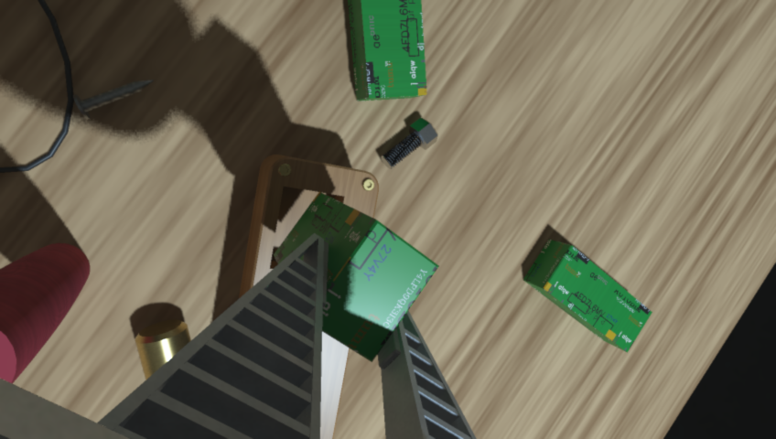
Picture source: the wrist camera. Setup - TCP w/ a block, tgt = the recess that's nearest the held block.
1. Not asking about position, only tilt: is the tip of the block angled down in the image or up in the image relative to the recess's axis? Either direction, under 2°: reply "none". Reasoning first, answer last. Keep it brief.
Tip at [318, 237]
50 mm back along its center line: [350, 268]
If it were straight, that would be at [356, 269]
The difference has a component of 1.0 px up in the image
At about 3.53 px/mm, that's 1.0 / 3.53 = 0.3 mm
Its rear end leans asin(0.3 / 50) = 0° that way
=> none
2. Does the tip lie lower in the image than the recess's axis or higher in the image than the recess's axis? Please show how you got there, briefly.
Tip at [318, 237], recess at [307, 231]
Gap along the axis ≈ 21.3 mm
Pushed straight in, it lands at [307, 228]
Its miss has a component of 3.3 px up in the image
Scale that way ≈ 2.44 px/mm
Offset = 3.3 / 2.44 = 1.4 mm
=> higher
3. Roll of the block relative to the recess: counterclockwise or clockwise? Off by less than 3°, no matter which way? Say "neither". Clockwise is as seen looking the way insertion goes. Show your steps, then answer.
Across its tip, its midline runs from [296, 267] to [339, 208]
Matched to the recess, that would run from [312, 273] to [324, 202]
So it's rolled about 26° clockwise
=> clockwise
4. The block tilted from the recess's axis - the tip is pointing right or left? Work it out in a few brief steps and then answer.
Tip at [318, 237]
50 mm back along its center line: [350, 268]
If it were straight, that would be at [356, 269]
The difference has a component of 6.2 px left
At about 3.51 px/mm, that's 6.2 / 3.51 = 1.8 mm
Its rear end leans asin(1.8 / 50) = 2° that way, so its tip points right
=> right
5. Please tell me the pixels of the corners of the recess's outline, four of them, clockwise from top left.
[283, 186], [344, 196], [330, 275], [269, 268]
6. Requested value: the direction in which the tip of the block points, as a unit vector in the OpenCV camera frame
[-0.31, -0.14, 0.94]
